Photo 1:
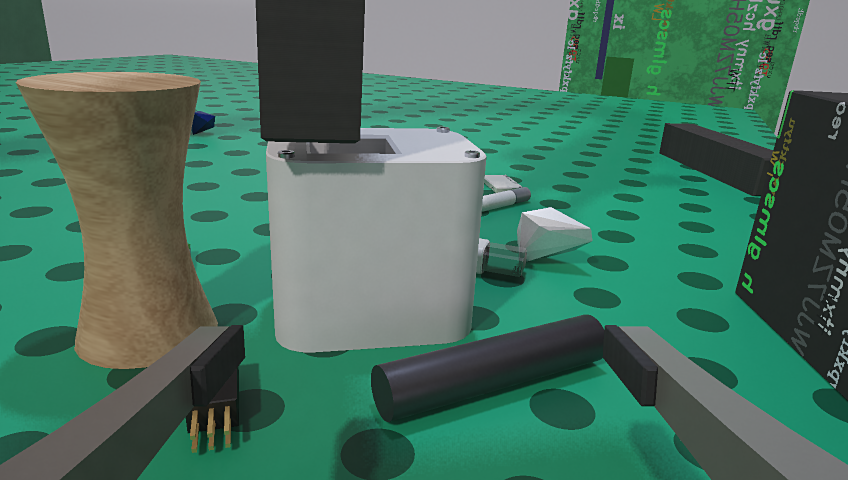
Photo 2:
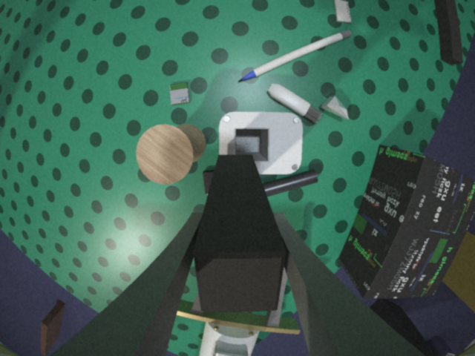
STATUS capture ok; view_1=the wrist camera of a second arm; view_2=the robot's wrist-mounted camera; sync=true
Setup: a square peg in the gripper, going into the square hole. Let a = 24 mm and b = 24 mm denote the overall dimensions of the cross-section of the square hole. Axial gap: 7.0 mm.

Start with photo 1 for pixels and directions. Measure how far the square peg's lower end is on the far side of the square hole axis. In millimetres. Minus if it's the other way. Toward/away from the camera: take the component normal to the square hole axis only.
-18
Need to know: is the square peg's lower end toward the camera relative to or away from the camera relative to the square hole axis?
toward
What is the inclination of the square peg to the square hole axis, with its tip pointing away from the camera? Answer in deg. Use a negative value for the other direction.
4
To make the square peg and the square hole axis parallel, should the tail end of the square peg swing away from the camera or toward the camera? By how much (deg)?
4° away
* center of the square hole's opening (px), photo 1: (351, 143)
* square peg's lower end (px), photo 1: (310, 131)
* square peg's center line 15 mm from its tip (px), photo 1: (310, 71)
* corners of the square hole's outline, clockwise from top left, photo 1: (308, 134), (385, 135), (398, 152), (310, 152)
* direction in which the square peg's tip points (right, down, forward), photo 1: [-0.08, 0.90, 0.42]
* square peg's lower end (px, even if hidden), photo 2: (235, 170)
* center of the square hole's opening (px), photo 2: (251, 145)
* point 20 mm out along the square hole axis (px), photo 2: (253, 148)
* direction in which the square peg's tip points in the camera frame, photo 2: [-0.02, -0.31, 0.95]
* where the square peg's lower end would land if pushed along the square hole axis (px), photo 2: (235, 168)
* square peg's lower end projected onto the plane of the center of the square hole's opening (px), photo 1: (310, 157)
